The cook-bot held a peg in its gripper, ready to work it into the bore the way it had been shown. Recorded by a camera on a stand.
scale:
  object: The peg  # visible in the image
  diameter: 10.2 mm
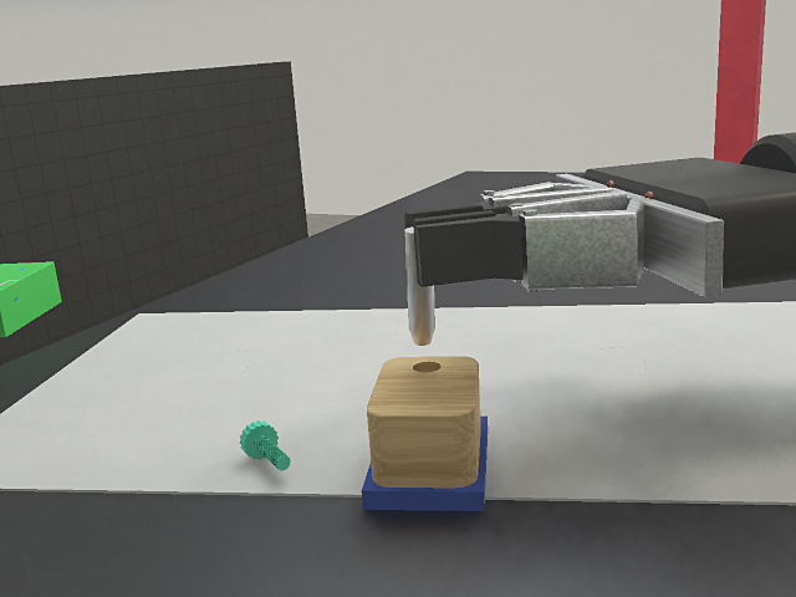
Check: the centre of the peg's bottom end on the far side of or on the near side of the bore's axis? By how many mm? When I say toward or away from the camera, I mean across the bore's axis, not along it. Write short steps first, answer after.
Tip at (422, 342), bore at (426, 366)
Gap along the axis ≈ 8.2 mm
Pushed straight in, it lands at (423, 362)
Its miss has a component of 4.7 px to the far side
Scale that way ≈ 0.98 px/mm
Offset = 4.7 / 0.98 = 4.8 mm
Answer: 4.8 mm to the far side

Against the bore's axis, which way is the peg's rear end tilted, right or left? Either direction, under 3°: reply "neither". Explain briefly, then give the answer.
Tip at (422, 342)
20 mm back along its center line: (420, 293)
If it were straight, that would be at (419, 292)
The difference has a component of 1.4 px right
At about 2.67 px/mm, that's 1.4 / 2.67 = 0.5 mm
Its rear end leans asin(0.5 / 20) = 1° that way, so its tip points left
Answer: neither

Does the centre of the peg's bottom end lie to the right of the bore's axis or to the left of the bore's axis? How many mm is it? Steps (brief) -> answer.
Tip at (422, 342), bore at (426, 366)
Gap along the axis ≈ 8.2 mm
Pushed straight in, it lands at (423, 362)
Its miss has a component of 3.0 px left
Scale that way ≈ 2.61 px/mm
Offset = 3.0 / 2.61 = 1.1 mm
Answer: 1.1 mm left

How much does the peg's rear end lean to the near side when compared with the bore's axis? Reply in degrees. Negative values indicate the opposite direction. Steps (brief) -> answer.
Tip at (422, 342)
20 mm back along its center line: (420, 293)
If it were straight, that would be at (419, 292)
The difference has a component of 0.6 px to the near side
At about 0.77 px/mm, that's 0.6 / 0.77 = 0.8 mm
Its rear end leans asin(0.8 / 20) = 2° that way, so its tip points to the far side
Answer: 2

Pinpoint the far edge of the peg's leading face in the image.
(422, 339)

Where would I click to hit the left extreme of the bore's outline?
(412, 367)

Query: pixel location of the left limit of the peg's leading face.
(413, 342)

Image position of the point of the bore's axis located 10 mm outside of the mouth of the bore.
(425, 342)

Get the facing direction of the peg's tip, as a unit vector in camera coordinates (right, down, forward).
[0.04, 0.94, 0.34]

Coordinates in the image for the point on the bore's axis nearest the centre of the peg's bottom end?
(425, 346)
